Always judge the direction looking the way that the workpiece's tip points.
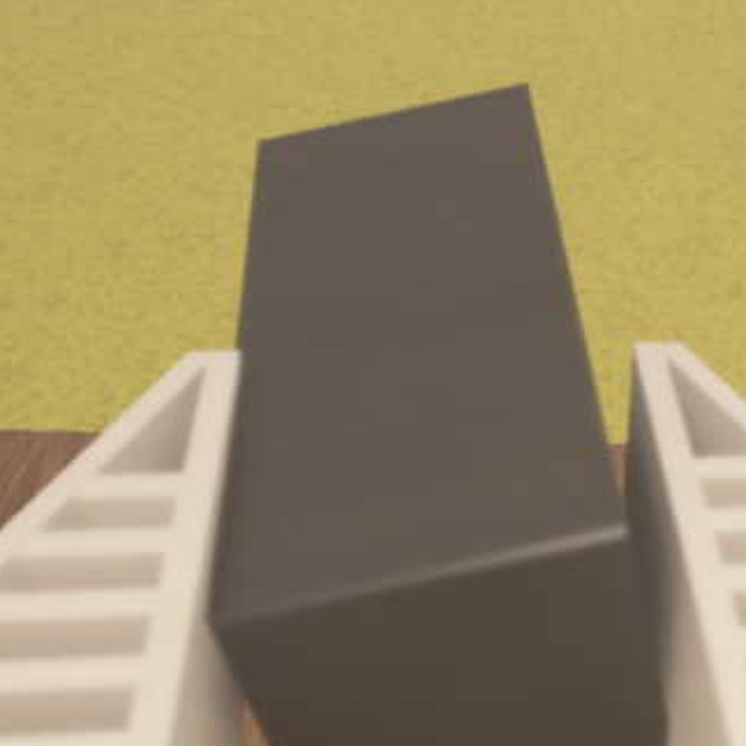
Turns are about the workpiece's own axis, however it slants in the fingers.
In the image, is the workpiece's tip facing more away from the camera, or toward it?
away
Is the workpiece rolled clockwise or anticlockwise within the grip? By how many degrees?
anticlockwise, 12 degrees
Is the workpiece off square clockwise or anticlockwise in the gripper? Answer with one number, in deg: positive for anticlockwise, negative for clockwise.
12
